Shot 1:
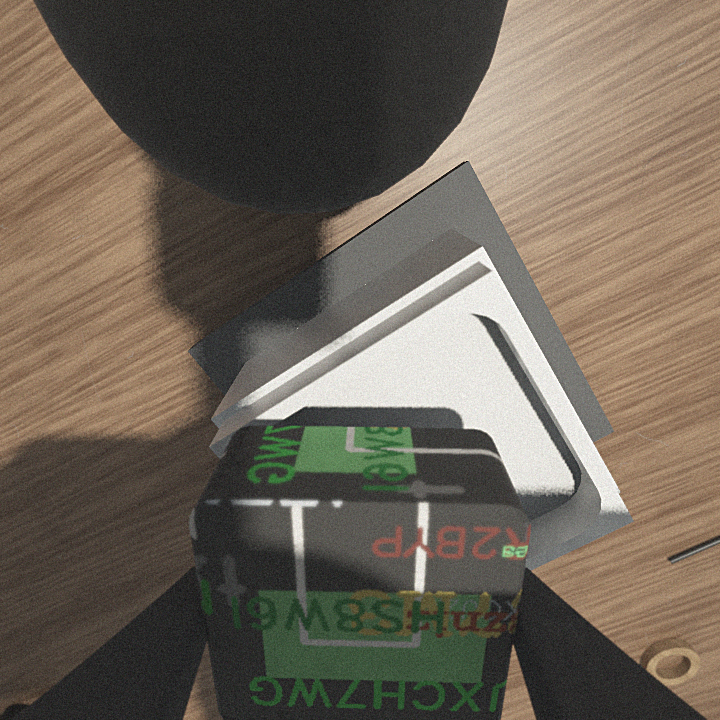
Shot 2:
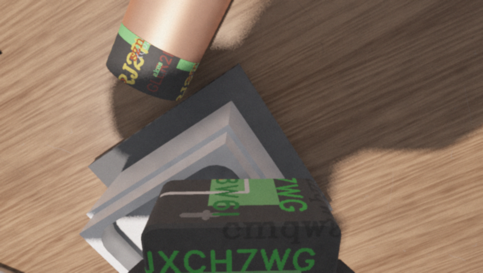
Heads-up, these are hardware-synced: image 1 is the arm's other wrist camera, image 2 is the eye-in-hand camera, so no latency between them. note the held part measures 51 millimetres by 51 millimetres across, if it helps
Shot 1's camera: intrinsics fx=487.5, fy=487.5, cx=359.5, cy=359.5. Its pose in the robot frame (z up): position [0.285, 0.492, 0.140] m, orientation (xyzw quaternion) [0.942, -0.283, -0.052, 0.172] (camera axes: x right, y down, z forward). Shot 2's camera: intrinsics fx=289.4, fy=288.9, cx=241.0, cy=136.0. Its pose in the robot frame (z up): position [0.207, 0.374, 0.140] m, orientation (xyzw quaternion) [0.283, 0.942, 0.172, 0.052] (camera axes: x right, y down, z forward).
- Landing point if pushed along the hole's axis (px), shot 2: (240, 234)
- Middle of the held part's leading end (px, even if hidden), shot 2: (240, 241)
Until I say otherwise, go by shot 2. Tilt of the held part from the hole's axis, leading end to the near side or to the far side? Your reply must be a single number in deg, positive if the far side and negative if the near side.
0.8
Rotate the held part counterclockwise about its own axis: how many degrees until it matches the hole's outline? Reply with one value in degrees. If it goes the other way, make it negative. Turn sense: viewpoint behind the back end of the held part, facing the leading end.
33.4
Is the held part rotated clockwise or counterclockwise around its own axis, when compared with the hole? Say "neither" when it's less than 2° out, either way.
Clockwise
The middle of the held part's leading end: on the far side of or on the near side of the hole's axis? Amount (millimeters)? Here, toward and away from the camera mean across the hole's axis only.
10.3 mm to the near side
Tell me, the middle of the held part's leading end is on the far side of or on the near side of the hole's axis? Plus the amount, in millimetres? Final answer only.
10.3 mm to the near side
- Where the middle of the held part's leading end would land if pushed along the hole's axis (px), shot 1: (361, 520)
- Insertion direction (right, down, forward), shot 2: [0.00, -0.35, 0.94]
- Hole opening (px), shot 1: (428, 485)
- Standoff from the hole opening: 3.9 mm
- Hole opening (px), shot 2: (203, 253)
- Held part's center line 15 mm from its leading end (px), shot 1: (359, 590)
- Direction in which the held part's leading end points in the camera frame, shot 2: [-0.03, -0.34, 0.94]
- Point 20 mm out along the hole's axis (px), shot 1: (443, 554)
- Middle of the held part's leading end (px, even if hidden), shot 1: (361, 532)
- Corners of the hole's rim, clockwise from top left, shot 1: (231, 450), (485, 295), (614, 517), (385, 628)
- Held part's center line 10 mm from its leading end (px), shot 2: (240, 263)
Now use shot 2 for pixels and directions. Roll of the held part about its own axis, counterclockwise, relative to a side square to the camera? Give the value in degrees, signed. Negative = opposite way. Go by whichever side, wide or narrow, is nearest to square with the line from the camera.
-1.4
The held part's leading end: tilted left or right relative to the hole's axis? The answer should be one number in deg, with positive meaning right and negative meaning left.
-1.5
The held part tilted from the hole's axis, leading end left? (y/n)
Yes
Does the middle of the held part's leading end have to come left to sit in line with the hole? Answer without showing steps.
Yes
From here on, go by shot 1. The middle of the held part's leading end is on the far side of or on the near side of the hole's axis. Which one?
Far side
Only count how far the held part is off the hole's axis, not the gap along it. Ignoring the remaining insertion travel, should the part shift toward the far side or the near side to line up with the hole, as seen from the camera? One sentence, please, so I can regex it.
It should shift toward the near side.
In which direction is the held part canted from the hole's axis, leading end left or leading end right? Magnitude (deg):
1.6° right
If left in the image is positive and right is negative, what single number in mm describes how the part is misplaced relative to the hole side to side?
+14.9 mm
